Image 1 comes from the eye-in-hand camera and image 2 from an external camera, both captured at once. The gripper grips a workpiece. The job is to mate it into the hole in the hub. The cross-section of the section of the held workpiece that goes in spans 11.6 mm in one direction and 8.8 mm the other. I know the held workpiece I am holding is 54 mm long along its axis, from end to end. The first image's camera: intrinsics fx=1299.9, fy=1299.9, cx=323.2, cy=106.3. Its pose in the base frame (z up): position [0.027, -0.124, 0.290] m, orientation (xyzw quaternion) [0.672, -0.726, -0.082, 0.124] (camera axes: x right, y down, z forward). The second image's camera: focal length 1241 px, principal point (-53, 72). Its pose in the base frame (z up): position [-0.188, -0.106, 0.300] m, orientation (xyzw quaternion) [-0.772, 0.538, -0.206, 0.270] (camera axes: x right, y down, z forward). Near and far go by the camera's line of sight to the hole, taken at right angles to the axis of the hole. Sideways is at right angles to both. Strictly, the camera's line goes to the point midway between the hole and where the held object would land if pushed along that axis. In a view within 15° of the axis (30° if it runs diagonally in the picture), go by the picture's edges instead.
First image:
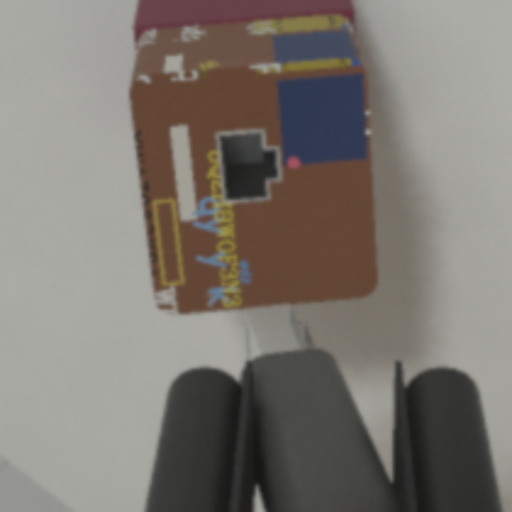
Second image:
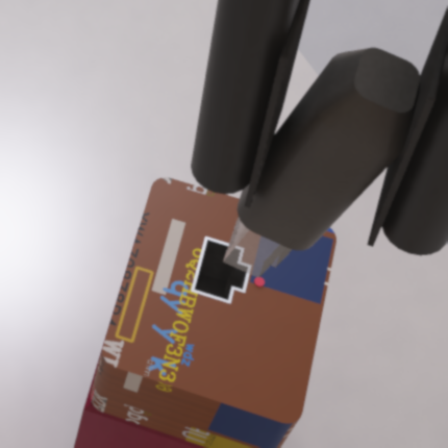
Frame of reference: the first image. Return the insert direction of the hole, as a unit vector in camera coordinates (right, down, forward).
[-0.07, -0.36, 0.93]
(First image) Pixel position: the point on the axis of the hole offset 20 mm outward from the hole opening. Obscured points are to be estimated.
(245, 218)
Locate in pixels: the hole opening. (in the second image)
(217, 269)
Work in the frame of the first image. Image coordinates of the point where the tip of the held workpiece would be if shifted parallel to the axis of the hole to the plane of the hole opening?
(260, 231)
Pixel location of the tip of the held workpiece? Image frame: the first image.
(267, 339)
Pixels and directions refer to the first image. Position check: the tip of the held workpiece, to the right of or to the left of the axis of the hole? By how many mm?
2.3 mm right
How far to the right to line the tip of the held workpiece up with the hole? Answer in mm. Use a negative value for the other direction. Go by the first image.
-2.3
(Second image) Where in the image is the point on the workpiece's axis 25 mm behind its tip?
(304, 177)
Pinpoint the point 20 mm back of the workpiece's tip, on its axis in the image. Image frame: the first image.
(296, 416)
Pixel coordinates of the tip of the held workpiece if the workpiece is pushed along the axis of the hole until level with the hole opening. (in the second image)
(213, 326)
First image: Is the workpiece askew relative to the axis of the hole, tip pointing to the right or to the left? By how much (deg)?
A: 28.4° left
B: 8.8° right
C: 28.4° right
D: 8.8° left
D
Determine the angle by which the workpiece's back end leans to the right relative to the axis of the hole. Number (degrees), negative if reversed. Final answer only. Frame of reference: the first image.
8.8
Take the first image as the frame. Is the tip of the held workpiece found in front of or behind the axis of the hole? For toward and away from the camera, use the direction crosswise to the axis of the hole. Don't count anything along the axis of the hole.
behind
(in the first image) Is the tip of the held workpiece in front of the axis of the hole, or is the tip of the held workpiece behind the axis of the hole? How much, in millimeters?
12.4 mm behind
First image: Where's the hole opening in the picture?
(243, 166)
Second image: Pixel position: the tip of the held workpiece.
(249, 242)
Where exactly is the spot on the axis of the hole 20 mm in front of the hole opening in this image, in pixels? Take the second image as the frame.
(236, 222)
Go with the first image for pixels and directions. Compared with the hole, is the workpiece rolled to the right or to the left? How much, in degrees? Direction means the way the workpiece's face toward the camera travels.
3.5° right
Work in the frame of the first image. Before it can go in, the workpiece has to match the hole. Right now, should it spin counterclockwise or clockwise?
counterclockwise
